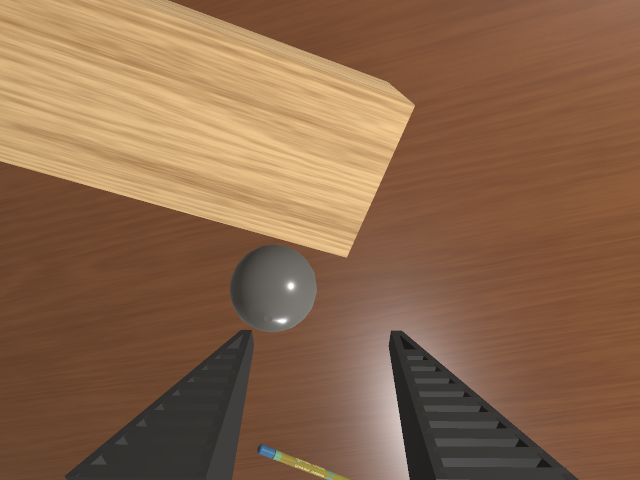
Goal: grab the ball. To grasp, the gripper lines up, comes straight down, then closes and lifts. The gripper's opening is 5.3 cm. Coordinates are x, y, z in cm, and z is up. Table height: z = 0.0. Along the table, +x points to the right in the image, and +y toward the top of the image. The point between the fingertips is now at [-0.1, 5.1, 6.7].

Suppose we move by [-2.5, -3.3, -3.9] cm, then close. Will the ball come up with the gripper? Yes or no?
No

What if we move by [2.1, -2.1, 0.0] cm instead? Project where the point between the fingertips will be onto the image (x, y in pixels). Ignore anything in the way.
[371, 373]

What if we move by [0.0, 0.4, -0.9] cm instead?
[321, 314]
